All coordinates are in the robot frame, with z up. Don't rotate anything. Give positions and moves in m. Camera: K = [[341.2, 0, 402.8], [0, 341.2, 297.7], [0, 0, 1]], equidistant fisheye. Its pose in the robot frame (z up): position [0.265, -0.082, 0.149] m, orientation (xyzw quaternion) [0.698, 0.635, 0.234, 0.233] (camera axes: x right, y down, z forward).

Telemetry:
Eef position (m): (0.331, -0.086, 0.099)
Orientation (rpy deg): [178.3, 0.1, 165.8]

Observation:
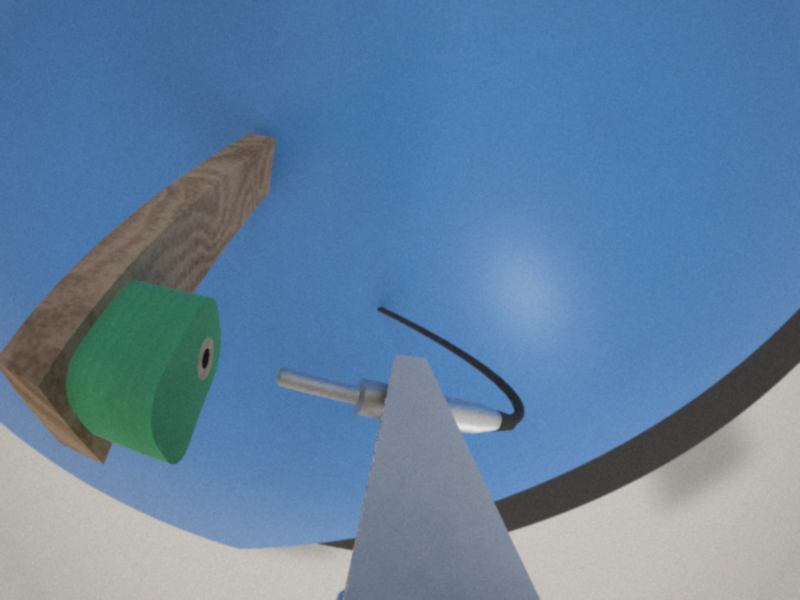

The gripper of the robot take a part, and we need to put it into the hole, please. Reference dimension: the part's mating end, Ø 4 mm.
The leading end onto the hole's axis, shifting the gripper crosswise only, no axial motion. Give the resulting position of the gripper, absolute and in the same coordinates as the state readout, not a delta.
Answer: (0.333, -0.087, 0.097)
